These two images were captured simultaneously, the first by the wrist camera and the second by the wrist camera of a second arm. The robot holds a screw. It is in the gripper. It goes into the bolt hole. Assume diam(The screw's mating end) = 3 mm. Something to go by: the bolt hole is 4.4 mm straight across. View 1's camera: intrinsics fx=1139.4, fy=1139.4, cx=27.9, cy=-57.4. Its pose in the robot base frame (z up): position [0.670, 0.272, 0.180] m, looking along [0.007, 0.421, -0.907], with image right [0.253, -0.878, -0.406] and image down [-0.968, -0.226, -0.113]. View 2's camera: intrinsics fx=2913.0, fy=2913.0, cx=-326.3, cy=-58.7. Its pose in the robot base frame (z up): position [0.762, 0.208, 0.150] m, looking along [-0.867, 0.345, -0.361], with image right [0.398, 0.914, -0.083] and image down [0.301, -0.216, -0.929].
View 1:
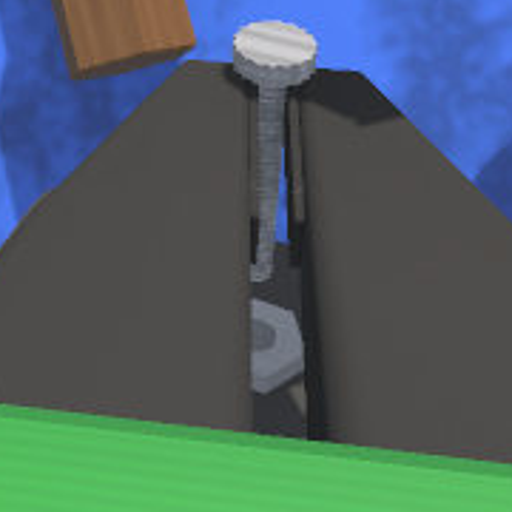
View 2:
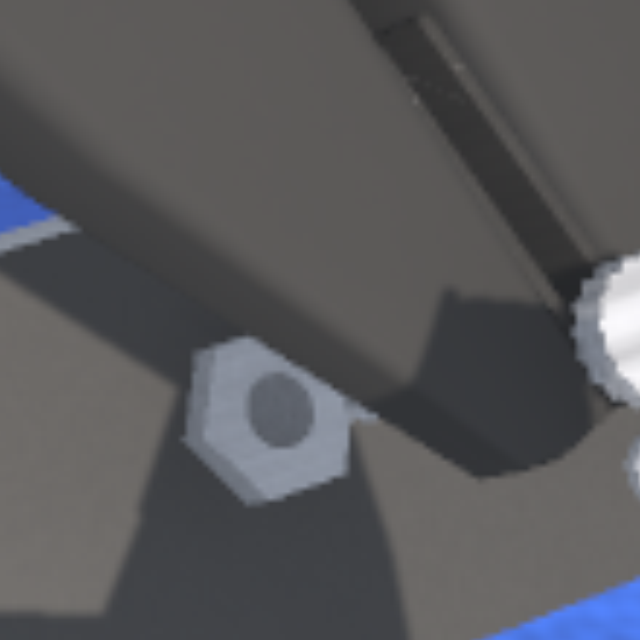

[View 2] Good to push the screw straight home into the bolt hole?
Yes. It's lined up and straight, so slide it straight in.

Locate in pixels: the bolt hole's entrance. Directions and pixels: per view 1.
x=254, y=334

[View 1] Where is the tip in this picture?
x=255, y=271

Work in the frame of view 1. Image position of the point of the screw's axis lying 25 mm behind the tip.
x=273, y=59

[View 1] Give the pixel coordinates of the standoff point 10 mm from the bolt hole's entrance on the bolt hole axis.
x=261, y=260

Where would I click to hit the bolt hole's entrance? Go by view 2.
x=280, y=410

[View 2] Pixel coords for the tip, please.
x=363, y=395

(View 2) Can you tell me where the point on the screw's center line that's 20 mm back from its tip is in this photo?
x=579, y=346

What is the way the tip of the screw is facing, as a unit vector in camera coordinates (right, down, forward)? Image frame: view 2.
[-0.31, 0.26, 0.91]

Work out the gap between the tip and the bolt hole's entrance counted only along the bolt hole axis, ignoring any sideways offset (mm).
8.2 mm

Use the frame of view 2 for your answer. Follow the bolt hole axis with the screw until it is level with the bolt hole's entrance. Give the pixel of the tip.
x=288, y=412

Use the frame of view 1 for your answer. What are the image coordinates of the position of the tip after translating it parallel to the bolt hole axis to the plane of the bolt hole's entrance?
x=250, y=331
